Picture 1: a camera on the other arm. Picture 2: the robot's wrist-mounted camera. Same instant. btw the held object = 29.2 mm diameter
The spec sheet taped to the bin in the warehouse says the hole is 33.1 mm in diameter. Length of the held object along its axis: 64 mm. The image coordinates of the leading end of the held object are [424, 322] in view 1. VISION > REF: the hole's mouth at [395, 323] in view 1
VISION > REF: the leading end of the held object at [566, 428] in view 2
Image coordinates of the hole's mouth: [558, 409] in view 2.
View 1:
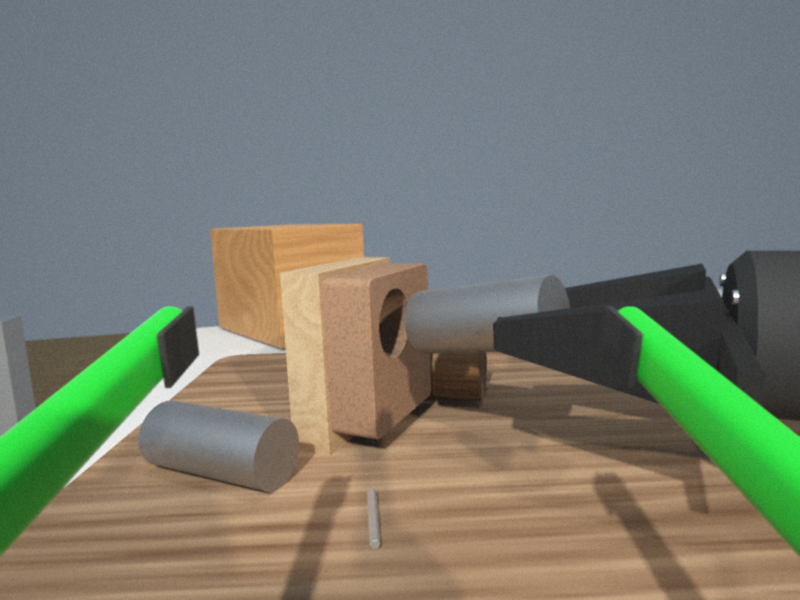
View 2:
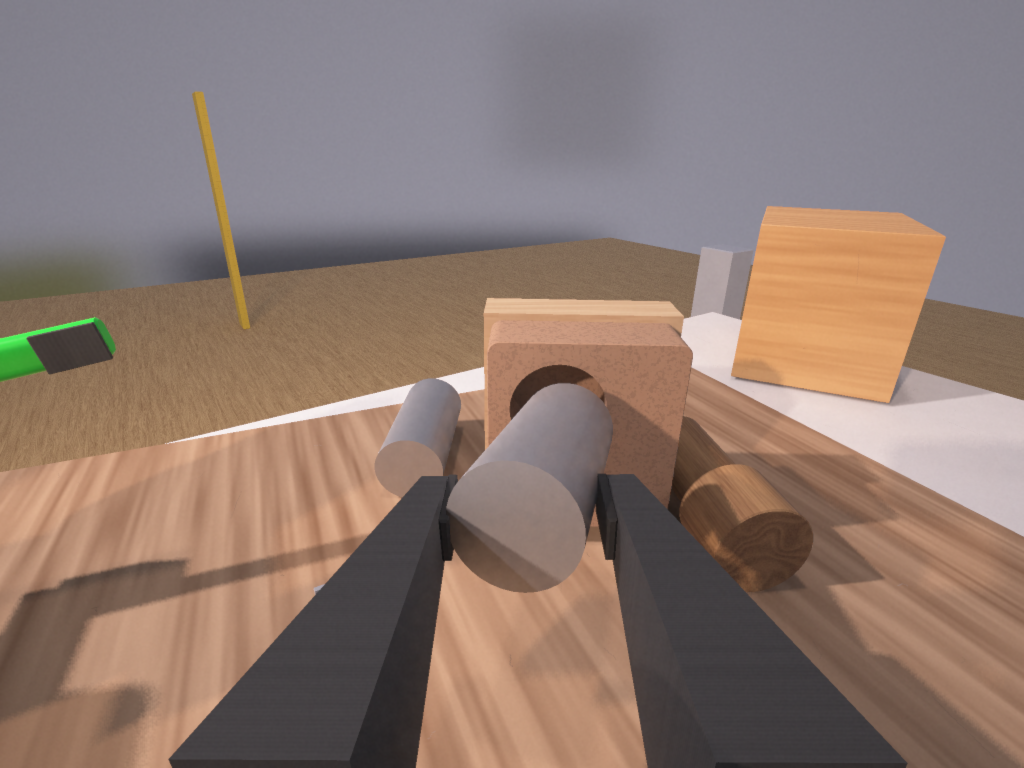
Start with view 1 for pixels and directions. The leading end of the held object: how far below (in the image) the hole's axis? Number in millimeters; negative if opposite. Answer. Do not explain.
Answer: -1.3
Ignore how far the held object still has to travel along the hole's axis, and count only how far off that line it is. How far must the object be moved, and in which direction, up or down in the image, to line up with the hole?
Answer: 1.3 mm down
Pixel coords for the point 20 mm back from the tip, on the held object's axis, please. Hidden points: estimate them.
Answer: [460, 319]
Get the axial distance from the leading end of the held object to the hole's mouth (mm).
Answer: 14.6
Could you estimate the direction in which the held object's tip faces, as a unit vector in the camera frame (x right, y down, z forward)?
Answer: [-0.76, 0.09, 0.65]
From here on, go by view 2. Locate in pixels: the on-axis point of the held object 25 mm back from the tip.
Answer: [550, 457]
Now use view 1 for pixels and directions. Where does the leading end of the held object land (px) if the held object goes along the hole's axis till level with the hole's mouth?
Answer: [396, 320]
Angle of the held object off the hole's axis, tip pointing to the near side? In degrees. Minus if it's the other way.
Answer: -16
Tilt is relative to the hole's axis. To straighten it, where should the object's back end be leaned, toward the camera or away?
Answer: It should be leaned away from the camera.
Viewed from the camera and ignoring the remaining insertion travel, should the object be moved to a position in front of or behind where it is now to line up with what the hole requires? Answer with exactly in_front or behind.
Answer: in_front
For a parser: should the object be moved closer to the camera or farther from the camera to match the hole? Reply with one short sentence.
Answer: It should be moved closer to the camera.
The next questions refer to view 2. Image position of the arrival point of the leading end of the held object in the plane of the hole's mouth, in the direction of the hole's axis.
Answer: [562, 407]
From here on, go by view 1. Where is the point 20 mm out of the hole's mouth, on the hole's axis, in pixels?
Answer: [434, 325]
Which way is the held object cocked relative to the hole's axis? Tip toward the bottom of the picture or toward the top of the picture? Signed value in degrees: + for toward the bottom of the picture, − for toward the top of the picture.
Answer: 6
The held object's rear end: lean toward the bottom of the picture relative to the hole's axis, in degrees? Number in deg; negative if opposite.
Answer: -6
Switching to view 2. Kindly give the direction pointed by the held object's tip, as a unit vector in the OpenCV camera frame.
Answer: [0.26, -0.24, 0.94]
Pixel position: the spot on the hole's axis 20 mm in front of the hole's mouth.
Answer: [562, 439]
